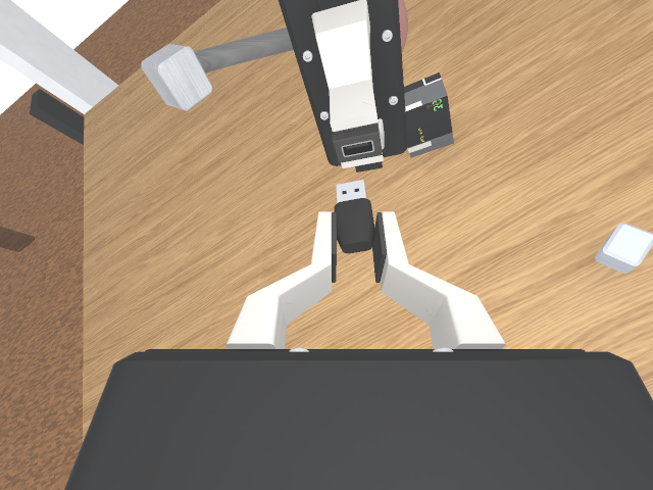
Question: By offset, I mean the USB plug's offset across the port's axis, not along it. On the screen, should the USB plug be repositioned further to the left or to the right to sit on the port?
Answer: It should be repositioned further to the right.
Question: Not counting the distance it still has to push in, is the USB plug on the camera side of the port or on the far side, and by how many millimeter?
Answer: On the far side, 10 mm.
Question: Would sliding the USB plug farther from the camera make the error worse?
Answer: Yes
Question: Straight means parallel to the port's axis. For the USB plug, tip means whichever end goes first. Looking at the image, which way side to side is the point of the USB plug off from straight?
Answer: Left
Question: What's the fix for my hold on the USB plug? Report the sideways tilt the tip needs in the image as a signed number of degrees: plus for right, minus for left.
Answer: 2°
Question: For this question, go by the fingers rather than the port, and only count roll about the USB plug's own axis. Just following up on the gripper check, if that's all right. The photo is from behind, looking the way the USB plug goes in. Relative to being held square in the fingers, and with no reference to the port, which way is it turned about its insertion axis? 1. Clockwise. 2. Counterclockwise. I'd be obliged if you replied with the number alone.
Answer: 2
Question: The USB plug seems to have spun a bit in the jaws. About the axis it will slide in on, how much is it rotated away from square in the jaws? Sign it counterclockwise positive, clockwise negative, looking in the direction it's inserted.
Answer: 13°
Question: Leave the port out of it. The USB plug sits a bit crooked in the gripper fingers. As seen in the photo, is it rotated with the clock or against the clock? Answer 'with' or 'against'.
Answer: against
